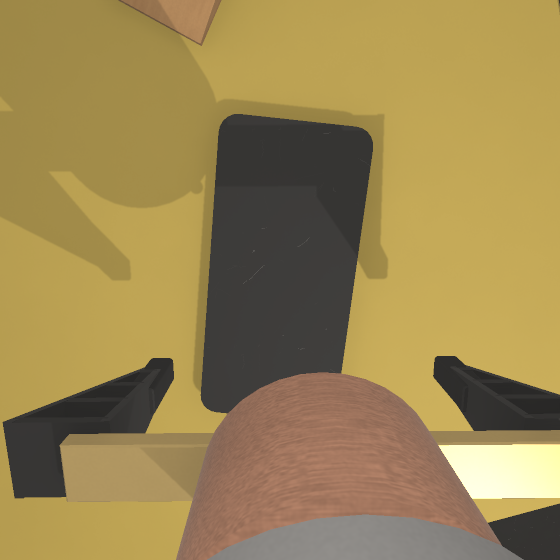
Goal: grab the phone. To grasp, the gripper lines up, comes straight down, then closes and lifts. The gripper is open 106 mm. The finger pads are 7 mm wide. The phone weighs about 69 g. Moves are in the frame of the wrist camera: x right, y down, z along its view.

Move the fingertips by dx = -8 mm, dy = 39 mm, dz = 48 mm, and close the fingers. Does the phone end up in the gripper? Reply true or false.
false
